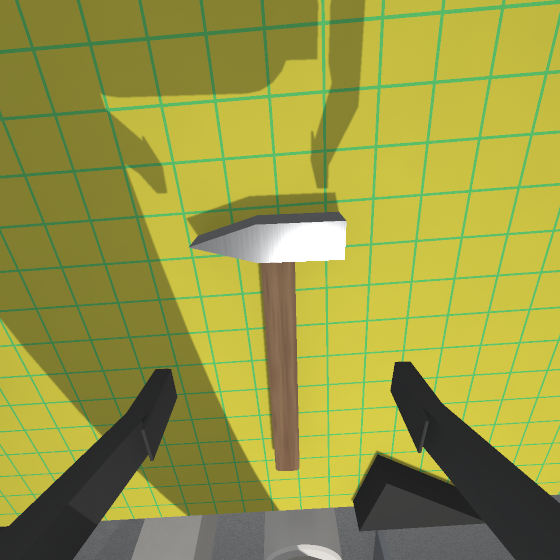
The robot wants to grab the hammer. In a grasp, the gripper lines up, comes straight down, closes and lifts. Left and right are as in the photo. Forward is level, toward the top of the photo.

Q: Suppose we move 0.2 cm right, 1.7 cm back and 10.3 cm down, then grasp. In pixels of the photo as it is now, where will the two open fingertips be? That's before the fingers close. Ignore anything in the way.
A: (225, 294) and (340, 291)

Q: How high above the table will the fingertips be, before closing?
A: 0.9 cm

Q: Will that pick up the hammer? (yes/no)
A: yes

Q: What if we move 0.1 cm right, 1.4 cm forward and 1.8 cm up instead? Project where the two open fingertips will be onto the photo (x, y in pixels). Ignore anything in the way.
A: (151, 391) and (422, 383)

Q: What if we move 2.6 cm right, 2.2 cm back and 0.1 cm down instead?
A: (248, 422) and (446, 416)

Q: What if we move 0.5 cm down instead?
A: (178, 374) and (387, 367)

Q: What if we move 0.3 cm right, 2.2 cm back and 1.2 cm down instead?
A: (197, 403) and (383, 397)
